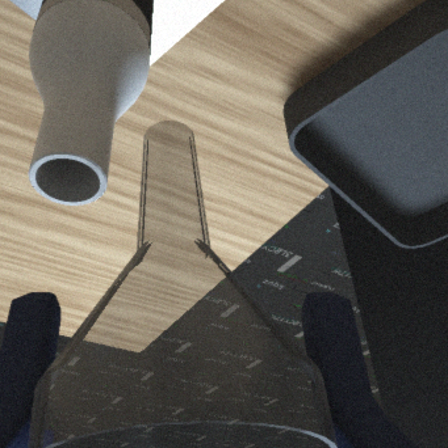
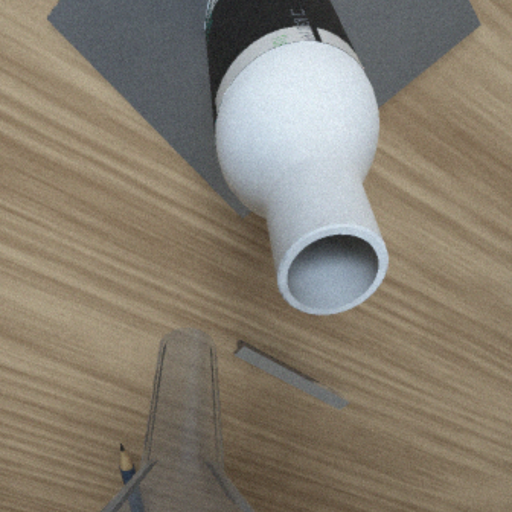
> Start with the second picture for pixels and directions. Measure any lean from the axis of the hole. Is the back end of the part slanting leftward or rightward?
It slants leftward.
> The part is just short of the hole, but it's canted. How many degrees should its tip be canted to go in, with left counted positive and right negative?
+2°
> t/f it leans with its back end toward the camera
true
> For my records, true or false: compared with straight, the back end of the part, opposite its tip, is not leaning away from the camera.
True
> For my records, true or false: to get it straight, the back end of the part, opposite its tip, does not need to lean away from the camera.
False
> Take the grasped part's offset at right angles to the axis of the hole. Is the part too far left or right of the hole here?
left
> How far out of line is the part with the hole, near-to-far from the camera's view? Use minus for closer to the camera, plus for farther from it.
+10.3 mm
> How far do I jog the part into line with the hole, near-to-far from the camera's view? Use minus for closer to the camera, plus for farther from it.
-10.3 mm
